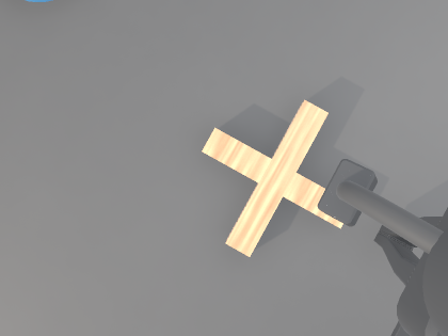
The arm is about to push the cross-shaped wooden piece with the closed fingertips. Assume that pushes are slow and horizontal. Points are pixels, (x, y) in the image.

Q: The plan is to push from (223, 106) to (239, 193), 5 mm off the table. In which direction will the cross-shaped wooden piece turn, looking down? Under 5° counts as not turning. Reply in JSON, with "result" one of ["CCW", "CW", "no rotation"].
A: {"result": "CCW"}
